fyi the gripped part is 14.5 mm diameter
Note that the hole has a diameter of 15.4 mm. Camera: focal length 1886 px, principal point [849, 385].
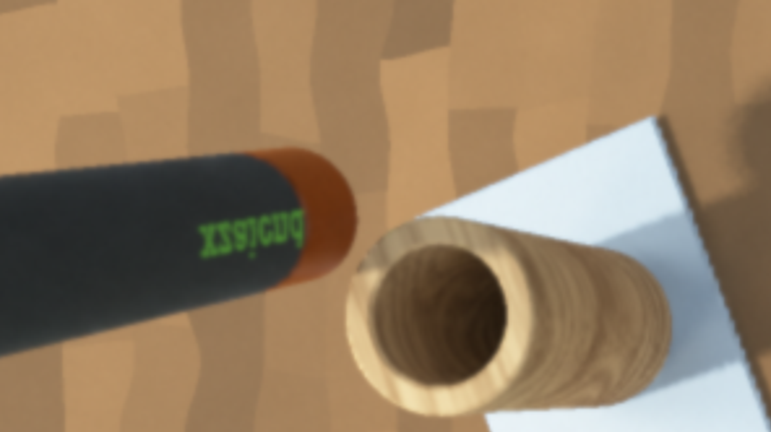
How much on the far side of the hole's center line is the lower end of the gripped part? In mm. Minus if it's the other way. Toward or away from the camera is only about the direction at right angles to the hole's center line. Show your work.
Leading end at [299, 214], hole at [438, 315]
Gap along the axis ≈ 1.2 mm
Pushed straight in, it lands at [304, 215]
Its miss has a component of 145.7 px further from the camera
Scale that way ≈ 8.65 px/mm
Offset = 145.7 / 8.65 = 16.8 mm
Answer: 16.8

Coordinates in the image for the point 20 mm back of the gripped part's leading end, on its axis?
[202, 230]

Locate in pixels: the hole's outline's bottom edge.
[429, 386]

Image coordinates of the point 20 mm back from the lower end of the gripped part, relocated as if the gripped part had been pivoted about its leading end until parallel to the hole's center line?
[202, 196]
